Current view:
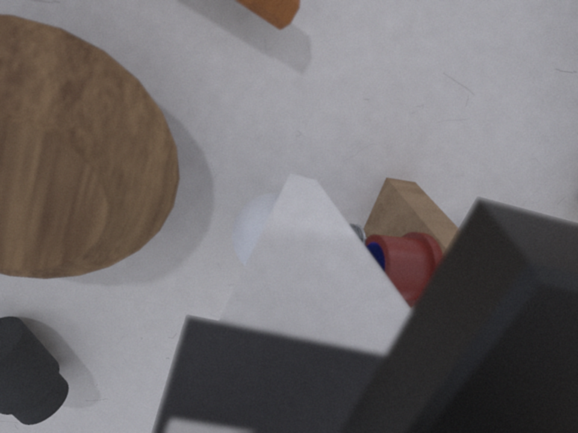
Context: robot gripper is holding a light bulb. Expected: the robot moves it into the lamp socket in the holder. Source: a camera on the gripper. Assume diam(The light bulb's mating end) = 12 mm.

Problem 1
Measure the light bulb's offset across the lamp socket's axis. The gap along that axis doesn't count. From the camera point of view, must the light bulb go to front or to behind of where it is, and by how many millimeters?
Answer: To front, 10 mm
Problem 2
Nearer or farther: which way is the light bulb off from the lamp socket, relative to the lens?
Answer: Farther
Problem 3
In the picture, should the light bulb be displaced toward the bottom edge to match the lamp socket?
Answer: Yes
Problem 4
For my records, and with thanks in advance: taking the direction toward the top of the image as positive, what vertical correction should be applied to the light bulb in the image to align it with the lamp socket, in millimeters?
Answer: -6 mm
